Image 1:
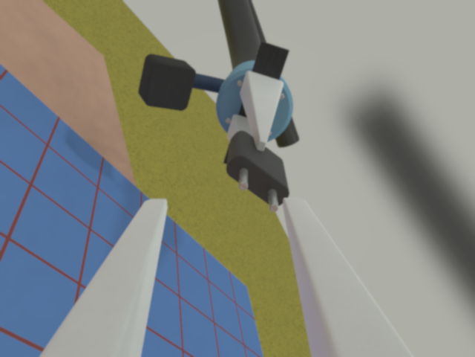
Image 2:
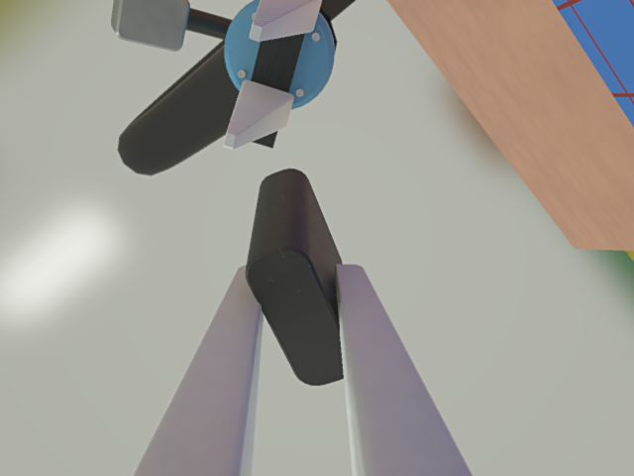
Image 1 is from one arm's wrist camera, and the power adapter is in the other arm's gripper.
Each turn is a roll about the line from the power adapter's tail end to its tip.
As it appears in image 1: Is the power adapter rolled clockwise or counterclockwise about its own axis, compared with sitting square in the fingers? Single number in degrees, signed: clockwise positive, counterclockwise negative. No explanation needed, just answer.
21

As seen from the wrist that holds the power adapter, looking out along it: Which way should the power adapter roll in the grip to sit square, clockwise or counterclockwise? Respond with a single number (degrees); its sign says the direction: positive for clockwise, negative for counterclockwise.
21
